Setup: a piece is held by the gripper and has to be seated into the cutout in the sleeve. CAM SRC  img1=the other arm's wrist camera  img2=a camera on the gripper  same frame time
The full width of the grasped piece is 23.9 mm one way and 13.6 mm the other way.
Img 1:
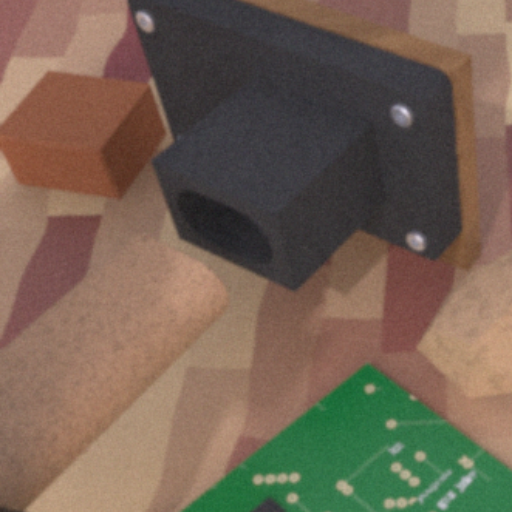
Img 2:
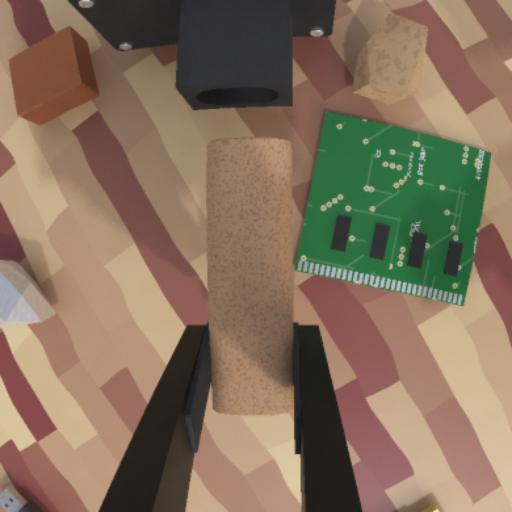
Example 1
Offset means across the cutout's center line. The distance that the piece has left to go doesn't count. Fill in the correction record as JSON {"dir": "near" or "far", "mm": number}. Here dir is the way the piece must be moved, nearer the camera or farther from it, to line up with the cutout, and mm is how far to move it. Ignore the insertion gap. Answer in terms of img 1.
{"dir": "far", "mm": 5}
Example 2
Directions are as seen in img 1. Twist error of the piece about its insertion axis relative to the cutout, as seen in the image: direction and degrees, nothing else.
clockwise 2°
